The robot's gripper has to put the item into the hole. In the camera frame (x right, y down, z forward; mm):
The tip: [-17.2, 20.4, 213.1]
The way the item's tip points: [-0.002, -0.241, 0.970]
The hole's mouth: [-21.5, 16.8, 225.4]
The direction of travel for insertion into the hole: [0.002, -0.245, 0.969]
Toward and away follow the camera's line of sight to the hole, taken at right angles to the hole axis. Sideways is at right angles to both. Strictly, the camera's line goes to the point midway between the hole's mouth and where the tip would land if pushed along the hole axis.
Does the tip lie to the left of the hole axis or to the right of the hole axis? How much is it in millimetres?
4.3 mm right

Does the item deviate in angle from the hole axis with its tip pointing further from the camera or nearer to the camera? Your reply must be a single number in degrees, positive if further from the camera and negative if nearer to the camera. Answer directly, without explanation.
0

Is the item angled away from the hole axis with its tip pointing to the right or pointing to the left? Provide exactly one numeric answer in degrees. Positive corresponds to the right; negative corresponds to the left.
0
